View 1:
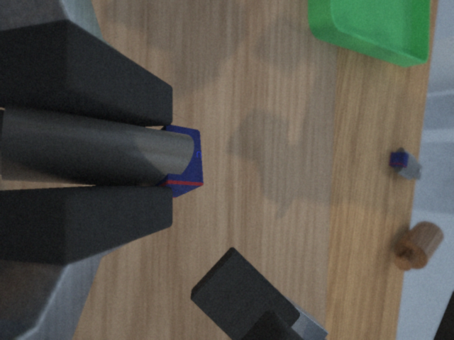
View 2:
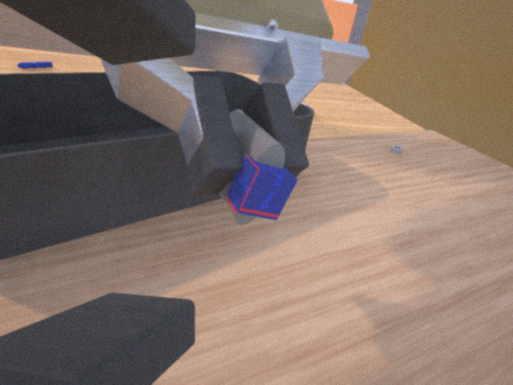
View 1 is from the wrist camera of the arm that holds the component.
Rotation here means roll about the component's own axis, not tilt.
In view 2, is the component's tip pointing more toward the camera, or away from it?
toward
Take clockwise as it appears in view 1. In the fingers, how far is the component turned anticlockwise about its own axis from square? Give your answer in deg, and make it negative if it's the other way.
15
